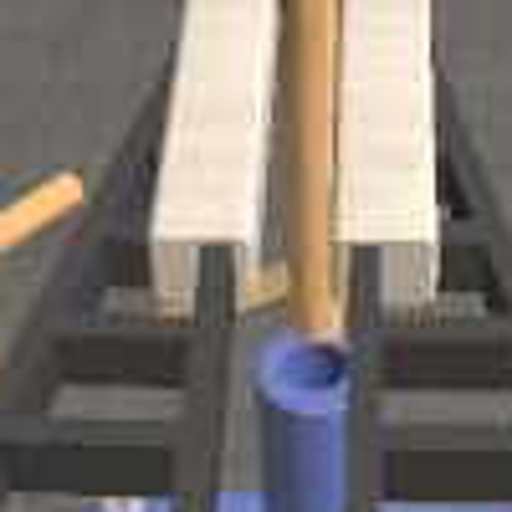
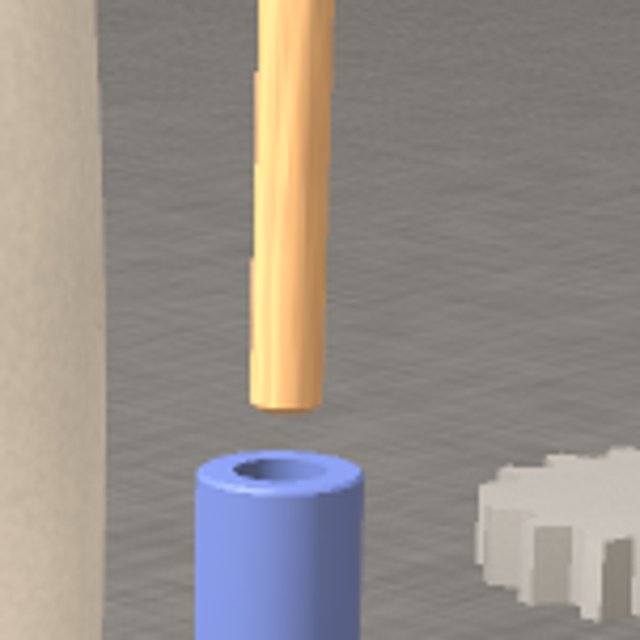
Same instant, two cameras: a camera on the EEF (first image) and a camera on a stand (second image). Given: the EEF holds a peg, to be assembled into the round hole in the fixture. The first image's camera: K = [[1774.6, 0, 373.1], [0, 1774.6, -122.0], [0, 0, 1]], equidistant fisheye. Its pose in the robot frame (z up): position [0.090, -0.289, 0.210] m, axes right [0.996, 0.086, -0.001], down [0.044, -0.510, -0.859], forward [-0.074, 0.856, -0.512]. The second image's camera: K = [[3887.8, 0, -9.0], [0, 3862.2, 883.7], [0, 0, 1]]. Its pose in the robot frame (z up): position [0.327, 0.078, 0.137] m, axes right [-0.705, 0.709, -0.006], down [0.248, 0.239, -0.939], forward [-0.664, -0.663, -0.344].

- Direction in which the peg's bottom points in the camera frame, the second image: [0.00, 0.94, 0.35]
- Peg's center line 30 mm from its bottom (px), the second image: [294, 66]
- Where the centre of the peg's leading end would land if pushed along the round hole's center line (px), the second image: [284, 471]
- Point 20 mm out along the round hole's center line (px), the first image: [311, 245]
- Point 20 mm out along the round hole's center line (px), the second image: [285, 247]

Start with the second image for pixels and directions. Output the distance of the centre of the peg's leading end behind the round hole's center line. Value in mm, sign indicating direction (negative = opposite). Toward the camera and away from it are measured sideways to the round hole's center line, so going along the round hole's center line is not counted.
-0.7
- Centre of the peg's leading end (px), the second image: [286, 408]
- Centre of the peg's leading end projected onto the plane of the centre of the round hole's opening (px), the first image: [318, 362]
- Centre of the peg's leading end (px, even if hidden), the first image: [317, 328]
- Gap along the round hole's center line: 5.8 mm
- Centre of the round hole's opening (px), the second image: [280, 470]
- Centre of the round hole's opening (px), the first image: [315, 366]
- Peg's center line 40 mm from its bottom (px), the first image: [309, 58]

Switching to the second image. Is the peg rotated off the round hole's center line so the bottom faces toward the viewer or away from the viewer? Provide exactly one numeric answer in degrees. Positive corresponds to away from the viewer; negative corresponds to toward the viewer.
0
